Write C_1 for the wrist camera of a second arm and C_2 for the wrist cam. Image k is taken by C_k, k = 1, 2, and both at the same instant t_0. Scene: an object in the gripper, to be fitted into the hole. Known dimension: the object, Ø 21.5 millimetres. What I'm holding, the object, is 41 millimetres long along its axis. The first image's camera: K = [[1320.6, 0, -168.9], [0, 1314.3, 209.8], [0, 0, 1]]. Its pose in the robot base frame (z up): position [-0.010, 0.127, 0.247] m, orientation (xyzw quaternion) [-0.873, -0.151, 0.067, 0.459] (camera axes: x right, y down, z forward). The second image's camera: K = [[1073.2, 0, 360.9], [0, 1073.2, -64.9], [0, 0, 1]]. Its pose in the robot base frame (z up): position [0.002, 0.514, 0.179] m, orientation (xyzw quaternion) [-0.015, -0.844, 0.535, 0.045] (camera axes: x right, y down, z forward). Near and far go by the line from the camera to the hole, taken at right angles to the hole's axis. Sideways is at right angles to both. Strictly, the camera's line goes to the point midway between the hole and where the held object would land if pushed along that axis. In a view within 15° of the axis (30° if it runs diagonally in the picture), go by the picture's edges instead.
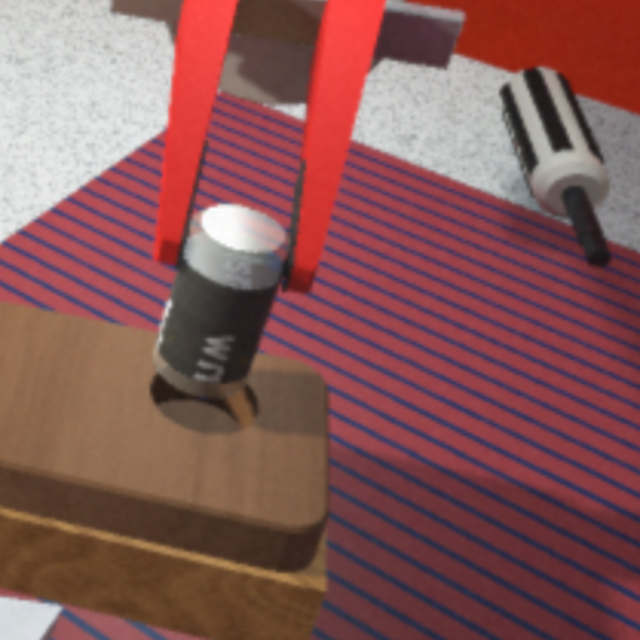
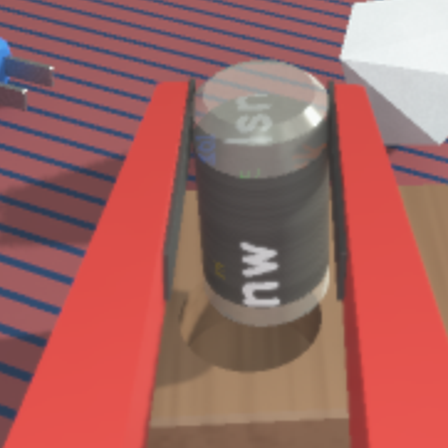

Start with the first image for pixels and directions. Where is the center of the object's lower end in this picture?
(197, 372)

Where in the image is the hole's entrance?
(204, 397)

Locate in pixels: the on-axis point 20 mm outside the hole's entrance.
(220, 331)

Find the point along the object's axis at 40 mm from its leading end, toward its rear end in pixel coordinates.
(242, 231)

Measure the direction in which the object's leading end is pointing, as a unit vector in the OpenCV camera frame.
[-0.08, 0.83, 0.56]

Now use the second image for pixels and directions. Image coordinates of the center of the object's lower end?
(267, 286)

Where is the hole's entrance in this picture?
(251, 316)

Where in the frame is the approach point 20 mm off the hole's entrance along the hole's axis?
(253, 226)

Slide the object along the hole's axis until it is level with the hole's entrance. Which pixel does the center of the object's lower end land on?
(266, 316)

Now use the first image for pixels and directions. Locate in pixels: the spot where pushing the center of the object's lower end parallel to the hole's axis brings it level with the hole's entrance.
(192, 394)

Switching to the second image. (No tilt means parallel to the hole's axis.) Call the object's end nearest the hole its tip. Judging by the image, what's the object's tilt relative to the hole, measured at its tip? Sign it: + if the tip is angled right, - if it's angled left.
3°
